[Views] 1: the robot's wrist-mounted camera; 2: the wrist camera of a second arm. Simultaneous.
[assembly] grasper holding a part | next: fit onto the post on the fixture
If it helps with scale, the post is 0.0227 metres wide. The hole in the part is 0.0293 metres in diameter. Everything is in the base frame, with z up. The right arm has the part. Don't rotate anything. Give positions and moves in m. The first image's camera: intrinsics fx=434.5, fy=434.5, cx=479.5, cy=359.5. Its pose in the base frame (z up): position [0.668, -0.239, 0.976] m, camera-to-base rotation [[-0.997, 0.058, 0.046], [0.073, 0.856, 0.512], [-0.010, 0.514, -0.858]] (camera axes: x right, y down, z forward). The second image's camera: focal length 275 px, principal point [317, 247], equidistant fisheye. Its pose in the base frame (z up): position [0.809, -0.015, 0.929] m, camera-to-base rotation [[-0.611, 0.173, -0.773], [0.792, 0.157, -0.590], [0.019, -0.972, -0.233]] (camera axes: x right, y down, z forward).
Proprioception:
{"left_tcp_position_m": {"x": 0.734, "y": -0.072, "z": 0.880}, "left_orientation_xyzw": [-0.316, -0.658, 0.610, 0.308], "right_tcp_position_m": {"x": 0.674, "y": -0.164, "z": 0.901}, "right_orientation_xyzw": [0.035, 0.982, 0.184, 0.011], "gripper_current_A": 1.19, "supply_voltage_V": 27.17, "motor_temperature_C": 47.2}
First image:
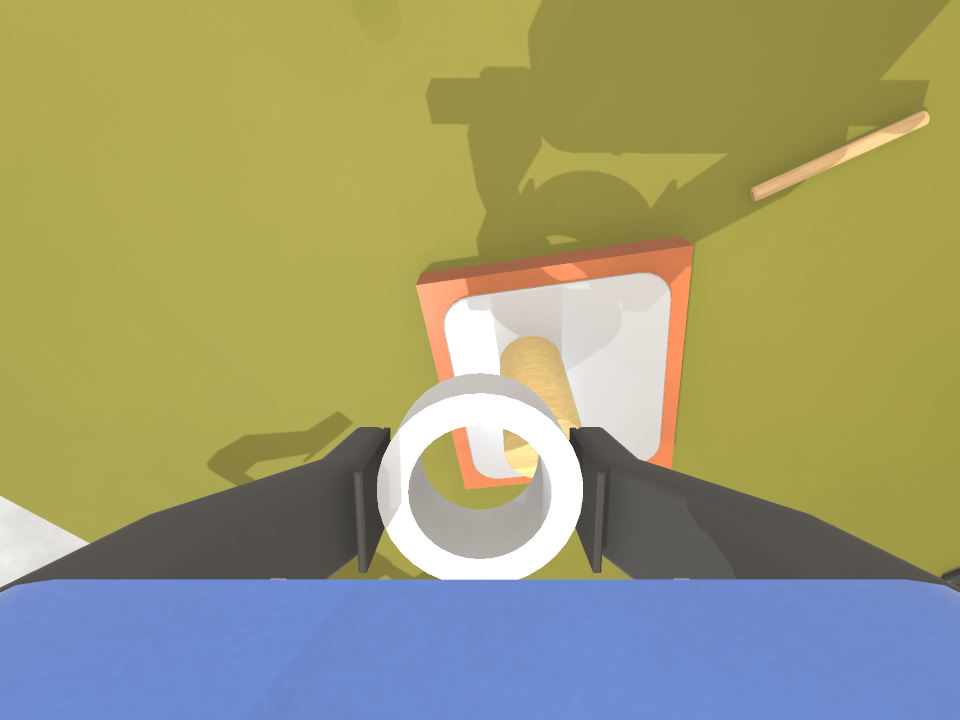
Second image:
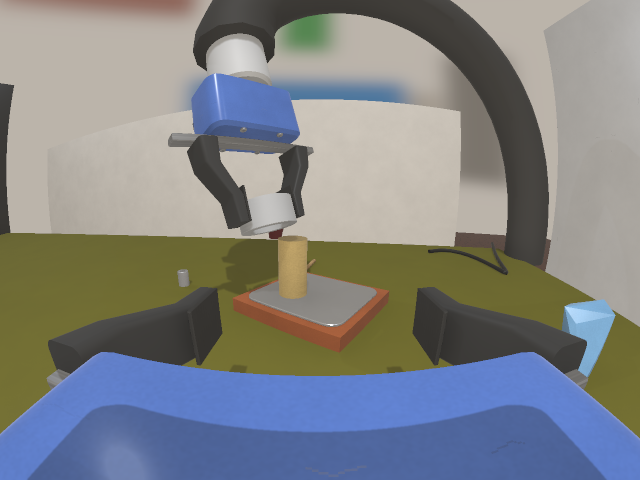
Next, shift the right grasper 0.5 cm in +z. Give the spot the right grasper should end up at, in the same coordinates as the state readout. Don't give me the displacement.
{"x": 0.674, "y": -0.164, "z": 0.906}

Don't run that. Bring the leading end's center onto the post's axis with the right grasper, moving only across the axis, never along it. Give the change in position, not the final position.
{"x": -0.017, "y": 0.007, "z": 0.000}
